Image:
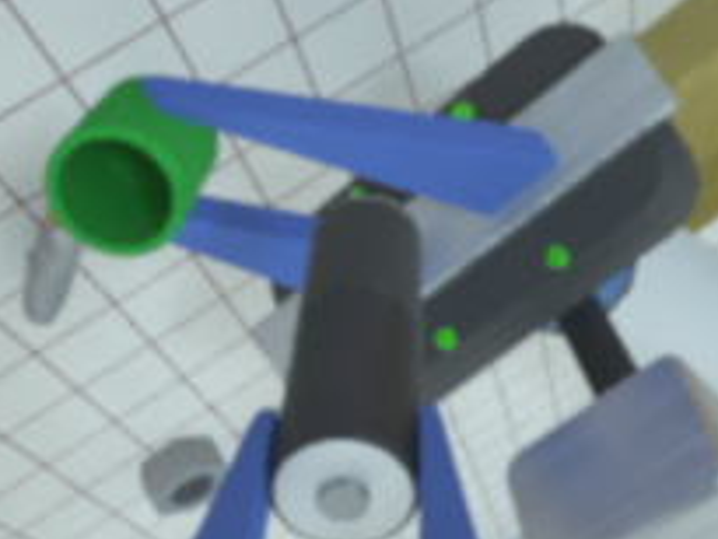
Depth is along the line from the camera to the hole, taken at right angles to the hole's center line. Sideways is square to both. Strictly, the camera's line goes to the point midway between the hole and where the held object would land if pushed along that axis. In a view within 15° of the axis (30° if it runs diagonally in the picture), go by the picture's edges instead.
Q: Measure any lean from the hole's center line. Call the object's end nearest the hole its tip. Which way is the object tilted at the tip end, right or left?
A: Left
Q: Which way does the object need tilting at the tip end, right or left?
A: Right
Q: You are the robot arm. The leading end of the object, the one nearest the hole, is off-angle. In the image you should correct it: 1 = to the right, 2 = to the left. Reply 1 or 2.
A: 1
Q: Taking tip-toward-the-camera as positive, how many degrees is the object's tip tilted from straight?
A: 3 degrees
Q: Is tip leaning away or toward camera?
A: toward
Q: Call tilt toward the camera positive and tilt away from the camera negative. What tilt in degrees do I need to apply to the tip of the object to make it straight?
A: -3°
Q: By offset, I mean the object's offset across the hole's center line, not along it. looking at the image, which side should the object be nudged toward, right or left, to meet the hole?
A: left
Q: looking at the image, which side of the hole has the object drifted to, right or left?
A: right
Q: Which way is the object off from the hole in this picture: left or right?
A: right
